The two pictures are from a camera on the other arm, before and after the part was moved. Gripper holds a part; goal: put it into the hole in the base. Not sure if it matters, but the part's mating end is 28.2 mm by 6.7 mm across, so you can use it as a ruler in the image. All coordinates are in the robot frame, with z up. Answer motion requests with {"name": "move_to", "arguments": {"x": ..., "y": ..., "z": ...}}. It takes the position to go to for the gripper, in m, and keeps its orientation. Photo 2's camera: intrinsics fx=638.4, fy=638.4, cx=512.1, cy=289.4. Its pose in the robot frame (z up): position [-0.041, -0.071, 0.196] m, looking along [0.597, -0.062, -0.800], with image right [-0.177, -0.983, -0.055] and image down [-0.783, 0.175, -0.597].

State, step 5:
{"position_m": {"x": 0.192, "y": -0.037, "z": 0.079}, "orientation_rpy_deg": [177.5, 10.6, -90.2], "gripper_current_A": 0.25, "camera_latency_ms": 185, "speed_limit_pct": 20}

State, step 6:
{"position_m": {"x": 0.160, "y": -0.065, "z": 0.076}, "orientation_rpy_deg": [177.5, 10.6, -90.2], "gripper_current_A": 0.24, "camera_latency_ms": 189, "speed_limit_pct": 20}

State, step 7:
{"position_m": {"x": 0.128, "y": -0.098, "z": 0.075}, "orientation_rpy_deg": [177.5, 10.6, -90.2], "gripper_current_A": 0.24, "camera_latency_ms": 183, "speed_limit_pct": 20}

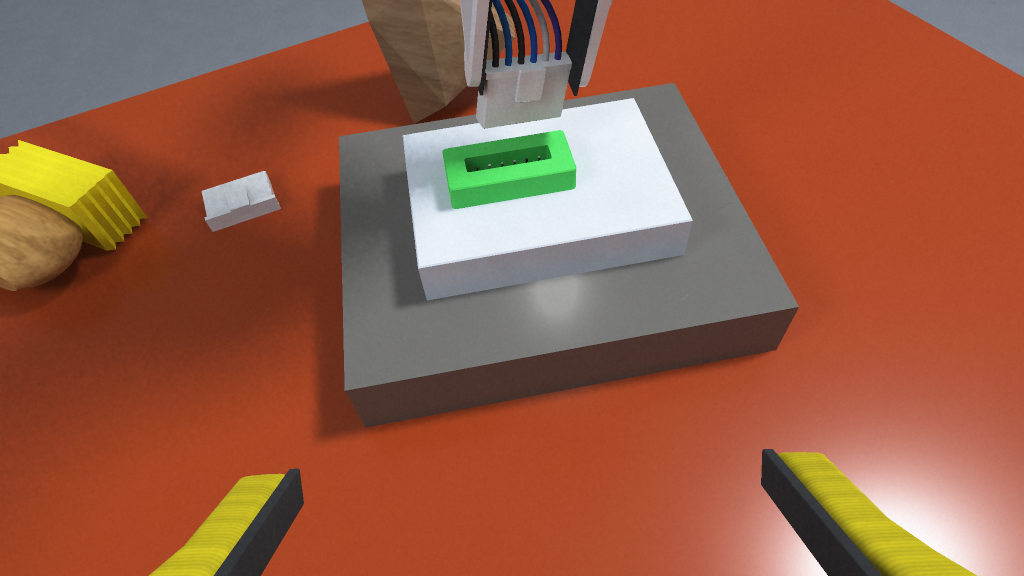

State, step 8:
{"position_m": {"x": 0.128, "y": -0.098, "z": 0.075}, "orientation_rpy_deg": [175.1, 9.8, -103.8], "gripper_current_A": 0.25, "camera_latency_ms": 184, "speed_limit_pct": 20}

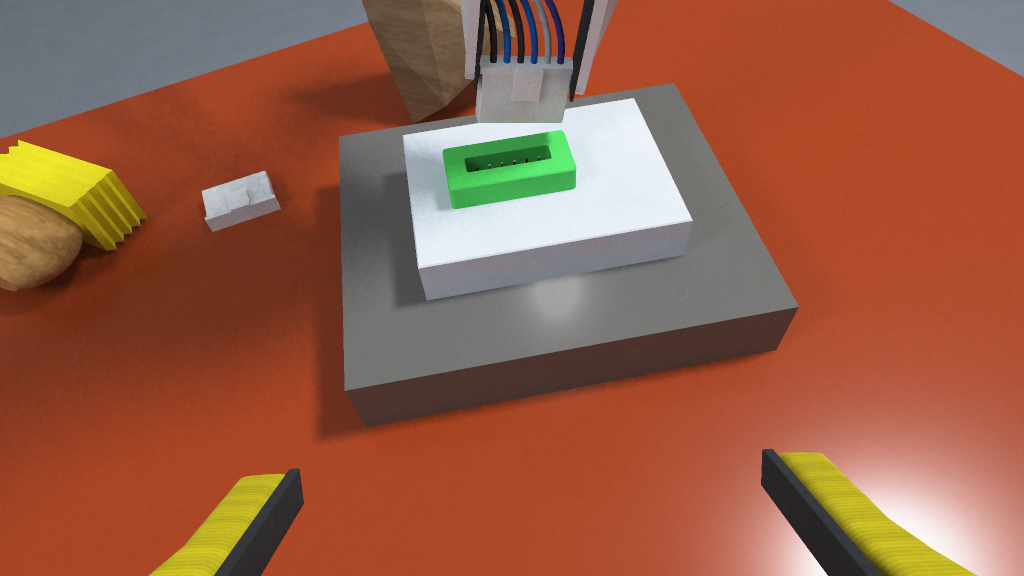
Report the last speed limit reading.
20%
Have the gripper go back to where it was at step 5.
{"name": "move_to", "arguments": {"x": 0.192, "y": -0.037, "z": 0.079}}
